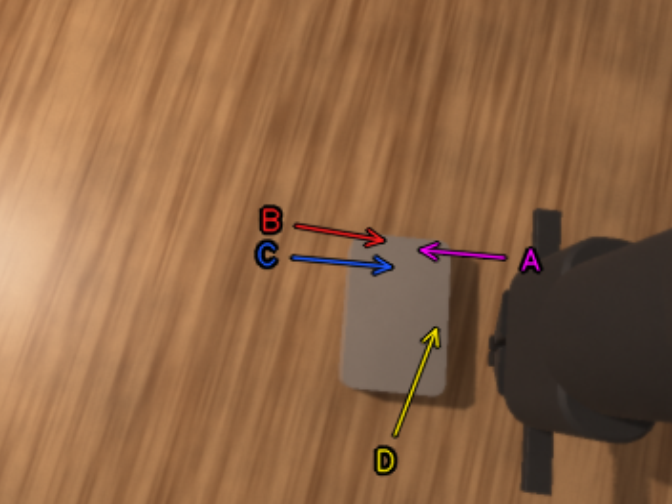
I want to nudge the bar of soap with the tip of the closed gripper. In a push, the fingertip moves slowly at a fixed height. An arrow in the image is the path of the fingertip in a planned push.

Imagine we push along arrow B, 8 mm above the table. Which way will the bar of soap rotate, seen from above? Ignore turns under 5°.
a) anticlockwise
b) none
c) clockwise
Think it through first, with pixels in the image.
The push goes from (296, 225) to (382, 240).
In the image, it goes mostly right.
The center of mass is at (393, 314).
The push's line passes above the center of mass.
Pushing right, above the center of mass, turns it clockwise.
Answer: c
